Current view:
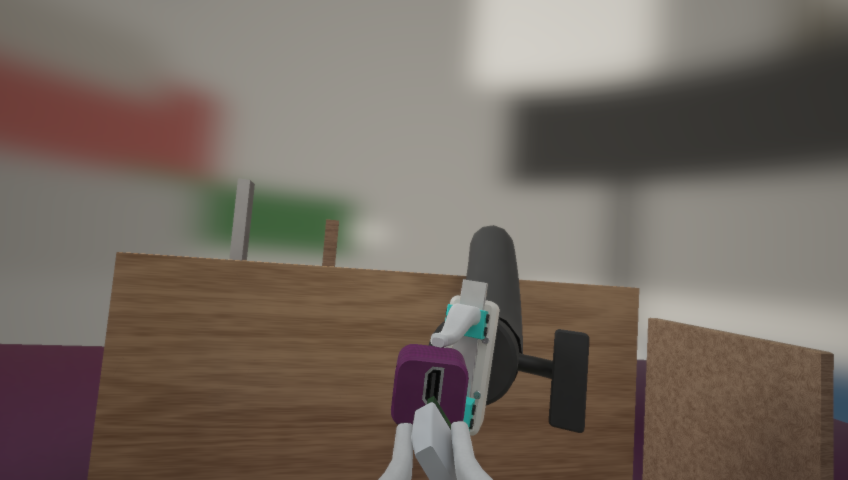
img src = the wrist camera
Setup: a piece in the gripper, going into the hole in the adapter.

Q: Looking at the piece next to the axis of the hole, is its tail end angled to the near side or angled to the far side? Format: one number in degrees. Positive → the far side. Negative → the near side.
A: 1.2
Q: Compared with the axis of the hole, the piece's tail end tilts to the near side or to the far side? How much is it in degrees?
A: 1.2° to the far side
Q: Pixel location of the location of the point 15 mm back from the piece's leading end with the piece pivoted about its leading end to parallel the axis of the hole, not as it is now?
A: [440, 439]
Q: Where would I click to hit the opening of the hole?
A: [432, 387]
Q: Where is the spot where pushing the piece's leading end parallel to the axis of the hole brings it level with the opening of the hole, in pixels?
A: [437, 395]
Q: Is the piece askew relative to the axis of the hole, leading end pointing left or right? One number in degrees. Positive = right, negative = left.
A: 3.9
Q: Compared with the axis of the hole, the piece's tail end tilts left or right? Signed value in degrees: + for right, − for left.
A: -3.9
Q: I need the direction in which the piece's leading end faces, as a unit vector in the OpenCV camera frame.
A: [0.07, -0.07, 0.99]
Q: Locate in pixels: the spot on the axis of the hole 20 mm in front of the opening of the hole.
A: [434, 413]
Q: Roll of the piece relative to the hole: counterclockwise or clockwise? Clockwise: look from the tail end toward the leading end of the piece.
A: counterclockwise
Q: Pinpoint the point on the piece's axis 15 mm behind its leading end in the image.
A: [437, 440]
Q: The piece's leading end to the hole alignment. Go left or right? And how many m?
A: 0.0015 m left
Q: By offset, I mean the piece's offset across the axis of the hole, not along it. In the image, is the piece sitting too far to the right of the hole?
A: Yes
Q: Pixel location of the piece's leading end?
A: [438, 414]
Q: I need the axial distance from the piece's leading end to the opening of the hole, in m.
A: 0.0145
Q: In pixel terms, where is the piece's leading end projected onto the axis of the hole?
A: [433, 405]
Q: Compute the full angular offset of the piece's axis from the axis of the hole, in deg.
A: 4.1
